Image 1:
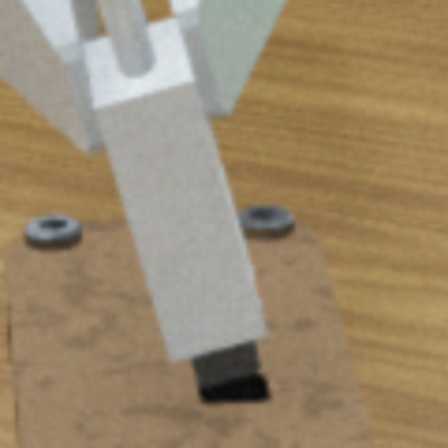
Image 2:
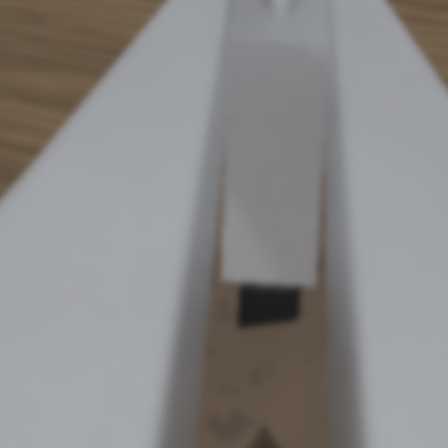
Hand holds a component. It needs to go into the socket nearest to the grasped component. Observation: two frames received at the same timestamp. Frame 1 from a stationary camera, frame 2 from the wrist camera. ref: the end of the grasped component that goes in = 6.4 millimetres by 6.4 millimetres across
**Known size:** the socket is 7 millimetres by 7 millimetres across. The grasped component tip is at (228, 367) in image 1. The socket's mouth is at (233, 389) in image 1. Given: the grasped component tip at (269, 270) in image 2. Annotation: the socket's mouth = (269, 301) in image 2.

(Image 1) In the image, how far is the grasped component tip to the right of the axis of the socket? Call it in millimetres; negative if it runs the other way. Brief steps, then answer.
Tip at (228, 367), socket at (233, 389)
Gap along the axis ≈ 2.9 mm
Pushed straight in, it lands at (228, 394)
Its miss has a component of 4.9 px left
Scale that way ≈ 10.19 px/mm
Offset = 4.9 / 10.19 = 0.5 mm
=> -0.5
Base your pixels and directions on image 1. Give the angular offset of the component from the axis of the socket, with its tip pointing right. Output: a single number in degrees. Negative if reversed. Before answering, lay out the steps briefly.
Tip at (228, 367)
30 mm back along its center line: (146, 92)
If it were straight, that would be at (222, 81)
The difference has a component of 76.1 px left
At about 10.48 px/mm, that's 76.1 / 10.48 = 7.3 mm
Its tail end leans asin(7.3 / 30) = 14° that way, so its tip points right
=> 14
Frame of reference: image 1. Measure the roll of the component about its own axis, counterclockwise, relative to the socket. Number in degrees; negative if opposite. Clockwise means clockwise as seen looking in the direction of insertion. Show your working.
Across its tip, its midline runs from (196, 376) to (259, 358)
Matched to the socket, that would run from (196, 376) to (259, 358)
So it's rolled about 0°
=> 0
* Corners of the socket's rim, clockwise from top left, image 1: (195, 376), (265, 373), (272, 401), (200, 405)
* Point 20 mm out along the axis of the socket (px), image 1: (229, 201)
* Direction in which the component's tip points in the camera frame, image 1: [0.31, 0.89, 0.34]
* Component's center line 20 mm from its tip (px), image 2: (275, 108)
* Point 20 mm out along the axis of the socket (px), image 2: (230, 141)
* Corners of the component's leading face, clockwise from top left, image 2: (241, 247), (298, 251), (298, 293), (238, 289)
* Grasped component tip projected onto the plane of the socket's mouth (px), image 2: (274, 292)
